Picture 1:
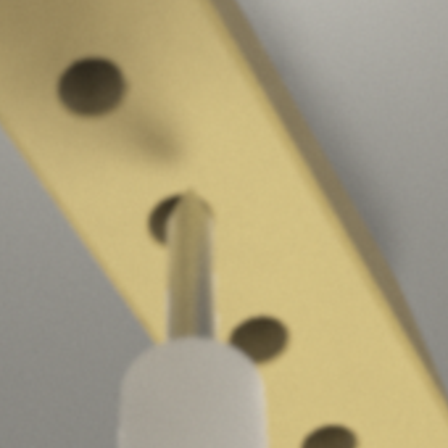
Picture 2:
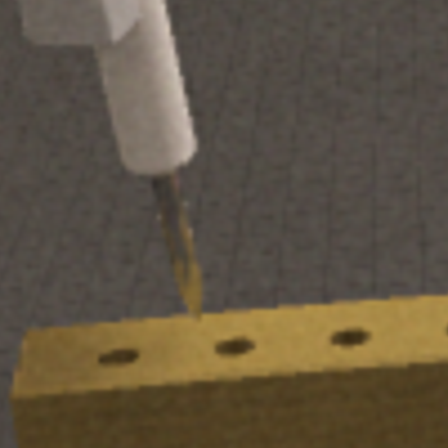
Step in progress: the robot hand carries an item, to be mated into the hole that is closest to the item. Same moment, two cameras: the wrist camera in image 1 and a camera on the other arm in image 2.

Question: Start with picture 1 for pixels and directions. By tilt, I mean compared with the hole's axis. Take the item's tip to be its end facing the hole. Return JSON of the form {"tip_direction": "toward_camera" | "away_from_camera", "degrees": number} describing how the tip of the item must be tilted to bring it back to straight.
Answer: {"tip_direction": "toward_camera", "degrees": 4}
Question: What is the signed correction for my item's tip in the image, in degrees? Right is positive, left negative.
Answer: -8°
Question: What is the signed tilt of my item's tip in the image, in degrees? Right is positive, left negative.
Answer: 8°
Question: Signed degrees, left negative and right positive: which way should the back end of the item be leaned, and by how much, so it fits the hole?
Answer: +8°
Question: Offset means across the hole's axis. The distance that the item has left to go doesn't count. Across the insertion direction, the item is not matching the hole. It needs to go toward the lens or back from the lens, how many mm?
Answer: Back from the lens, 6.1 mm.
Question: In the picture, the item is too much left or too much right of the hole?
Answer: Too much right
